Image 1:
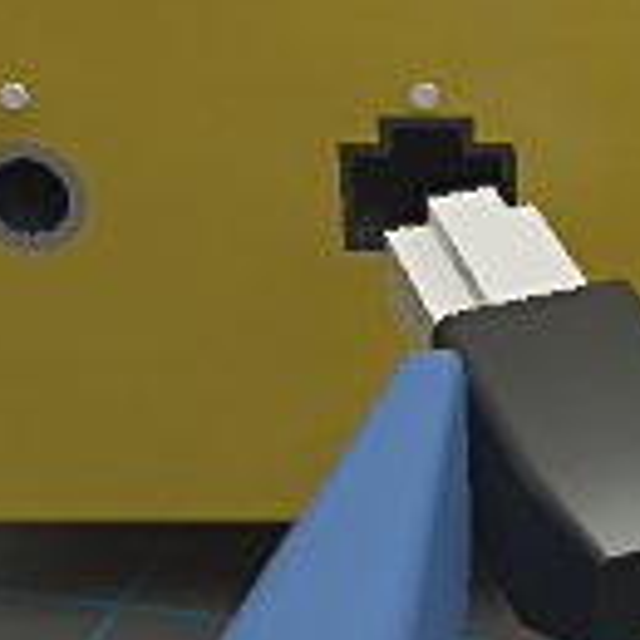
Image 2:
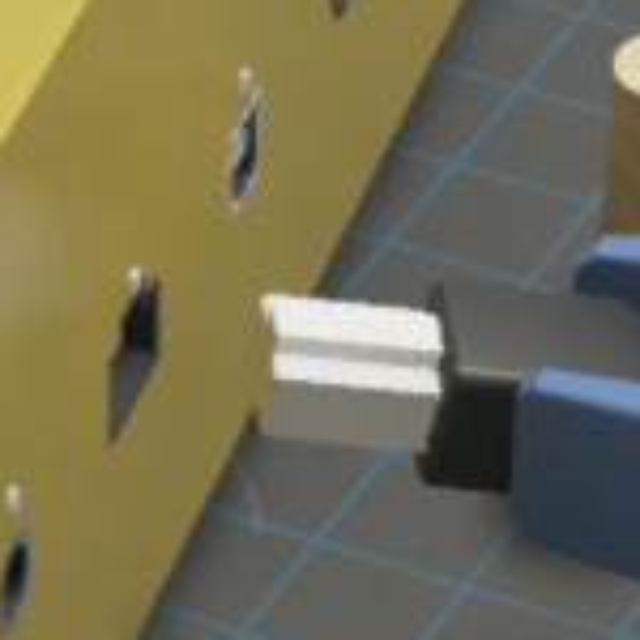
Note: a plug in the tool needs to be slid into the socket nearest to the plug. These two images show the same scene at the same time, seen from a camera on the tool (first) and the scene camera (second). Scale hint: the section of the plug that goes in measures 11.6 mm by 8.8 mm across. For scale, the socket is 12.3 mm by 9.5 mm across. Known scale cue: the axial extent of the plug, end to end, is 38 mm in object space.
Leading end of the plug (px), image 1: [459, 253]
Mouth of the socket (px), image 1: [428, 196]
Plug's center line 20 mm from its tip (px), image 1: [556, 411]
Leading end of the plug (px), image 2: [261, 364]
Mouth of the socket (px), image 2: [134, 360]
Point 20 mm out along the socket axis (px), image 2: [352, 398]
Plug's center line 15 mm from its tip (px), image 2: [426, 382]
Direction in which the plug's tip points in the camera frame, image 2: [-0.98, -0.10, -0.17]
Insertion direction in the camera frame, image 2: [-0.94, -0.18, 0.27]
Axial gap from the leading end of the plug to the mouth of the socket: 10.7 mm
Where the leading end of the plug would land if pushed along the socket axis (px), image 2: [145, 344]
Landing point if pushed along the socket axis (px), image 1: [469, 203]
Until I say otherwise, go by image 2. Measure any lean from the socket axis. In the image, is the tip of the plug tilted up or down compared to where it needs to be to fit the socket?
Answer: down
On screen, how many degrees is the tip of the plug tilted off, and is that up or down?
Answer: 4.0°, down
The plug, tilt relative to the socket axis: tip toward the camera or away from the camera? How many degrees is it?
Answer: Toward, 26.0°
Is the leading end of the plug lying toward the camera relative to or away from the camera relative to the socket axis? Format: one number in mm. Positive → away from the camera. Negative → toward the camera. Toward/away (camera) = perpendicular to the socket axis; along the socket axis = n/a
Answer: 3.0
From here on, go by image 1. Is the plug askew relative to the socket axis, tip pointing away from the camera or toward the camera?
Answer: Toward
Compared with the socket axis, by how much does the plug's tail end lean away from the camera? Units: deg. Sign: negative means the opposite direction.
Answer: 7.1
